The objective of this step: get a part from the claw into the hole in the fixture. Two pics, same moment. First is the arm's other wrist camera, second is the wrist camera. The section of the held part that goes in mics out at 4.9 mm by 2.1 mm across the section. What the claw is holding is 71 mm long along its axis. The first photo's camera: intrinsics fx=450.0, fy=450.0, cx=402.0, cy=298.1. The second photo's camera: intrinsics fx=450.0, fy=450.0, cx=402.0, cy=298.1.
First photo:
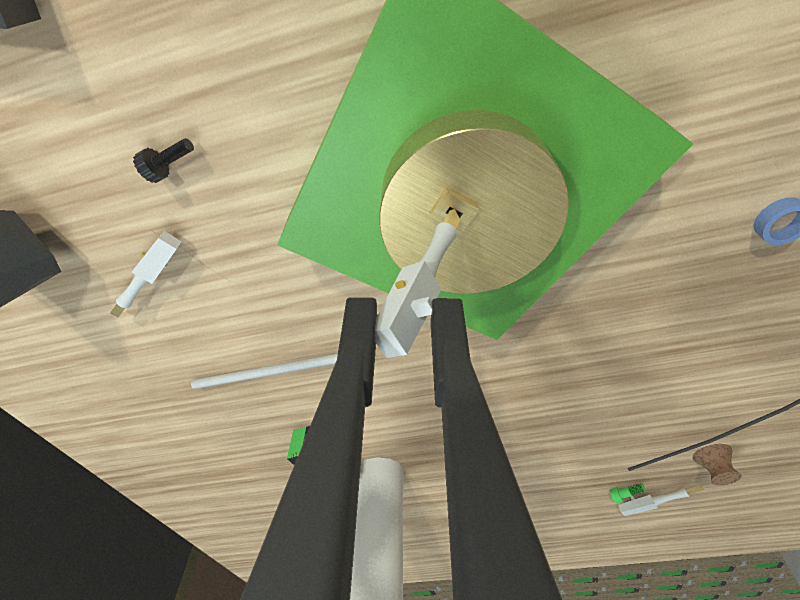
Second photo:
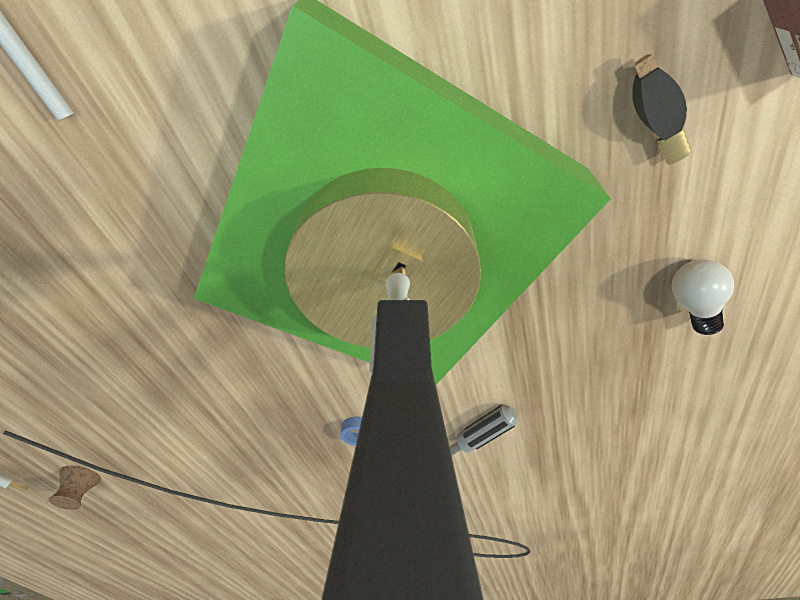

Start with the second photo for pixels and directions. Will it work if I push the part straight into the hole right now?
No. Tilt the part's tail end 19° farther from the camera, pivoting on its tip. Turn it 30° counterclockwise, as seen from its tail end. Then push it straight in.
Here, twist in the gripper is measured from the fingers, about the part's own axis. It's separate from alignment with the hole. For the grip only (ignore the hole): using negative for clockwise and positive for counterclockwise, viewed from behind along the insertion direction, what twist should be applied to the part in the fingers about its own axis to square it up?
-31°
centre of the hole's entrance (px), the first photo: (454, 213)
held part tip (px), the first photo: (455, 215)
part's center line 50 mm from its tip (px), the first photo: (413, 294)
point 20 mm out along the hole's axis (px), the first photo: (458, 242)
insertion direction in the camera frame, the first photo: [0.01, -0.65, 0.76]
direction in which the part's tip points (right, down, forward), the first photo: [0.33, -0.61, 0.72]
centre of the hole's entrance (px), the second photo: (398, 269)
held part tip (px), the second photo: (397, 272)
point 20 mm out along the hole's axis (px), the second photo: (397, 306)
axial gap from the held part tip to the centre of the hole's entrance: 1.2 mm
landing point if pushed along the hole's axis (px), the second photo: (397, 270)
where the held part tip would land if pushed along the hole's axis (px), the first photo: (454, 213)
